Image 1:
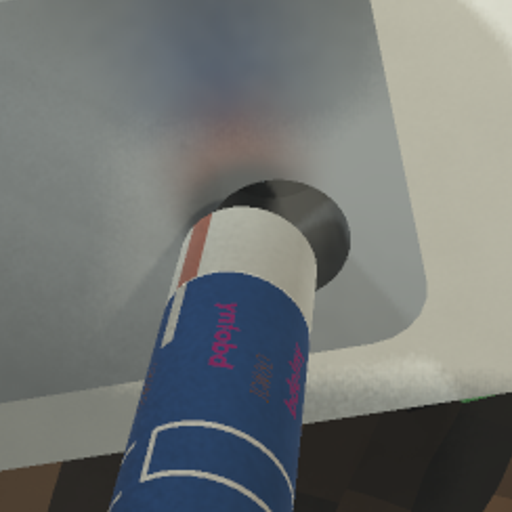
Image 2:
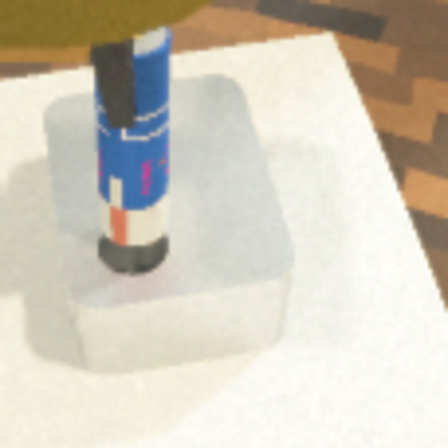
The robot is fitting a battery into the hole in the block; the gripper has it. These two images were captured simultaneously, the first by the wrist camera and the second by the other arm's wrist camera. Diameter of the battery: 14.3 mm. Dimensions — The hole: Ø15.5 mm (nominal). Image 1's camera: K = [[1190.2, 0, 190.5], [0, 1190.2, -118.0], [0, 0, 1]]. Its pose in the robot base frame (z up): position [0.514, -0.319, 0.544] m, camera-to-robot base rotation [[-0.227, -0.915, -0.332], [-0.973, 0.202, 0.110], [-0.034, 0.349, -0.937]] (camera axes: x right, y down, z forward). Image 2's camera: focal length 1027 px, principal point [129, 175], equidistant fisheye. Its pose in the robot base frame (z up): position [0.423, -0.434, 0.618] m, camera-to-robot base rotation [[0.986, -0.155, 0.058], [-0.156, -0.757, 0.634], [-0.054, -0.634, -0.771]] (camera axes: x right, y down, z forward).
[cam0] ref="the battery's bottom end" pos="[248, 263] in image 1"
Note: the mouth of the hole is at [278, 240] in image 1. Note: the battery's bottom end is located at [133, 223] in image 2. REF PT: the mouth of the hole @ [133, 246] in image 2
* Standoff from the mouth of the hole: 4 mm
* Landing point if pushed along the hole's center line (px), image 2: [134, 233]
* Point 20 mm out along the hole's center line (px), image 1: [285, 378]
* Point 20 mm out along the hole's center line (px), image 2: [128, 188]
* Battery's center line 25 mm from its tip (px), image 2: [132, 135]
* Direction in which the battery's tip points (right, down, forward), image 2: [0.01, 0.73, 0.69]
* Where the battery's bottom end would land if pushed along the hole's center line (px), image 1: [248, 240]
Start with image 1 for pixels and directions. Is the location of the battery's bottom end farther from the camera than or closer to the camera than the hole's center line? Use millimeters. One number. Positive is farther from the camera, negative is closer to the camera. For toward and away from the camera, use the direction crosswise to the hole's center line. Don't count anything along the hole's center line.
0
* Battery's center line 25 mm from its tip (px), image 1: [214, 444]
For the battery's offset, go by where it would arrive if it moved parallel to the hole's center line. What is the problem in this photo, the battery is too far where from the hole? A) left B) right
A
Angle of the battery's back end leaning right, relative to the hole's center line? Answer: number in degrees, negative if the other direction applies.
-7
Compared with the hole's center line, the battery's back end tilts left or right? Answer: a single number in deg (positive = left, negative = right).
7
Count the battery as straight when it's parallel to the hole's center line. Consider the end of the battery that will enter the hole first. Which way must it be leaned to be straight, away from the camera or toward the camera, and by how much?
Toward the camera, 2°
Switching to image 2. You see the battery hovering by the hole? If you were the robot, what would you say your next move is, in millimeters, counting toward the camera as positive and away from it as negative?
+3 mm
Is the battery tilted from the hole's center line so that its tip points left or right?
Left
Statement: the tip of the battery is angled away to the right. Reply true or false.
false
